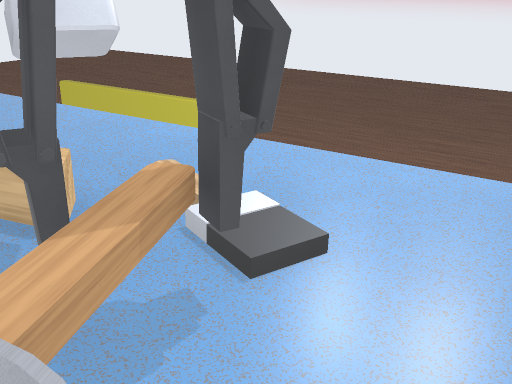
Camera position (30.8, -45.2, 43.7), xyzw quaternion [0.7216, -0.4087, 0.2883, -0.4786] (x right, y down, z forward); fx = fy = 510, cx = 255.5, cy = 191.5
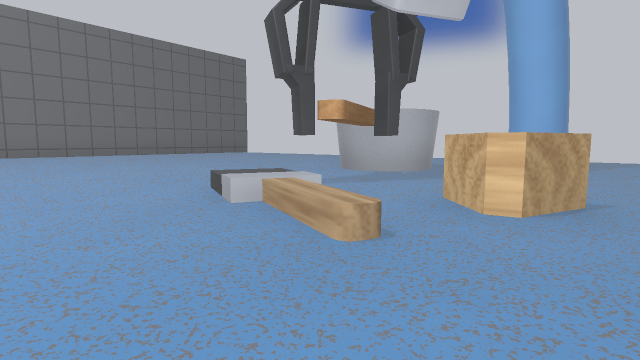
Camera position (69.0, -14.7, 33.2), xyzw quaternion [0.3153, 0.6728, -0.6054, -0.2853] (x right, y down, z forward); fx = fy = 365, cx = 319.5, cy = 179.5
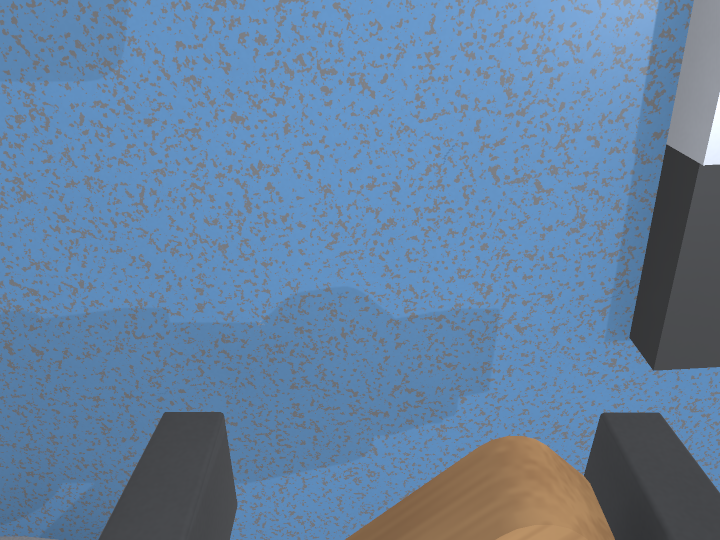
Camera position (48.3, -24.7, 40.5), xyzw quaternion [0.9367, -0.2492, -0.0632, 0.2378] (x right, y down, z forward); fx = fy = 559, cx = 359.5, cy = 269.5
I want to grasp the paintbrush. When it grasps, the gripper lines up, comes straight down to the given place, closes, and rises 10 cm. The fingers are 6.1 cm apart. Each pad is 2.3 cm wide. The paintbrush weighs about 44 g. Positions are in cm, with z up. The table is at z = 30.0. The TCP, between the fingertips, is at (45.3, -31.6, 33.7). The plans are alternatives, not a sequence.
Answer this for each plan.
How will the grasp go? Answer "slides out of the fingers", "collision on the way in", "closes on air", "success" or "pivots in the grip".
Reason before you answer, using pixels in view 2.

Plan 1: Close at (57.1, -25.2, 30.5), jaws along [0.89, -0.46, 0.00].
Open fingertips: (240, 207) and (369, 198)
Their height above the table: 0.5 cm
Way in: clear.
The fingers overlap it by 0.7 cm from their tips.
Width at the pads: 1.8 cm
Once gripped, the pads press on it head-on.
Weight: about 44 g
Center of mass: (274, 187), 4.9 cm horizontally from the middle of where it's gripped
The pads can hold that.
Answer: success

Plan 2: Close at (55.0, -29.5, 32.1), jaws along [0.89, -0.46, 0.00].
Open fingertips: (218, 161) and (325, 159)
Their height above the table: 2.1 cm
Way in: clear.
Between the pads: nothing. They close 0.8 cm short of it.
Answer: closes on air

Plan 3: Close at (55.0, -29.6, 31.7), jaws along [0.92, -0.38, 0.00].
Open fingertips: (219, 170) and (322, 166)
Their height above the table: 1.7 cm
Way in: clear.
Between the pads: nothing. They close 0.4 cm short of it.
Answer: closes on air

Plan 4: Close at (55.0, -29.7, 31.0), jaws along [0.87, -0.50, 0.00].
Open fingertips: (216, 182) and (323, 178)
Their height above the table: 1.0 cm
Way in: clear.
The fingers overlap it by 0.3 cm from their tips.
Width at the pads: 5.2 cm
Once gripped, the pads press on it head-on.
Weight: about 44 g
Center of mass: (274, 187), 0.1 cm horizontally from the middle of where it's gripped
The pads can hold that.
Answer: success

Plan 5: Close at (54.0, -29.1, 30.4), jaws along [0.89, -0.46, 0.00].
Open fingertips: (240, 192) and (341, 187)
Their height above the table: 0.4 cm
Way in: a finger hits the paintbrush at (236, 175).
Answer: collision on the way in

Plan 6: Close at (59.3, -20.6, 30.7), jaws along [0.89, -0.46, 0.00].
Open fingertips: (278, 228) and (447, 212)
Their height above the table: 0.7 cm
Way in: clear.
The fingers overlap it by 0.5 cm from their tips.
Width at the pads: 1.7 cm
Once gripped, the pads press on it head-on.
Weight: about 44 g
Center of mass: (274, 187), 9.3 cm horizontally from the middle of where it's gripped
The pads can hold that.
Answer: success
